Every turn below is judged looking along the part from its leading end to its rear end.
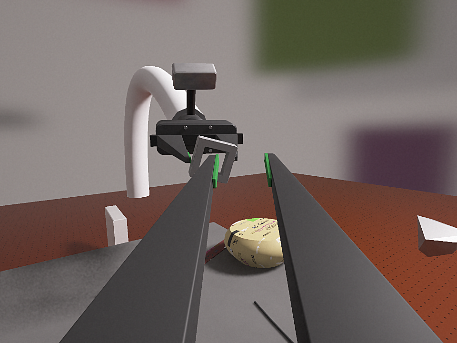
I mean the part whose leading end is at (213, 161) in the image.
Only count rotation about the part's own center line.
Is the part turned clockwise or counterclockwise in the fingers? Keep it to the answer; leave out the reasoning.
Clockwise
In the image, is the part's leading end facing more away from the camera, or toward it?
Toward
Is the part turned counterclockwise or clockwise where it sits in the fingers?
Clockwise
